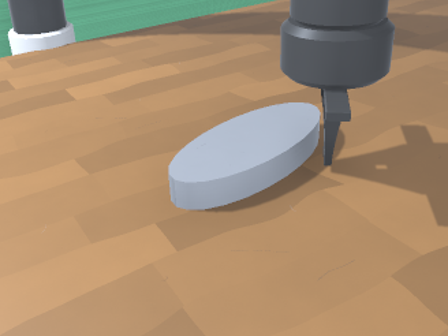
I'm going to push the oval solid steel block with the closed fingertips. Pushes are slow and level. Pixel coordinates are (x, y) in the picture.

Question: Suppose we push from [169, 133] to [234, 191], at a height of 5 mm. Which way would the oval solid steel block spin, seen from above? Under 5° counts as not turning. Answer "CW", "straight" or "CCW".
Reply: CCW
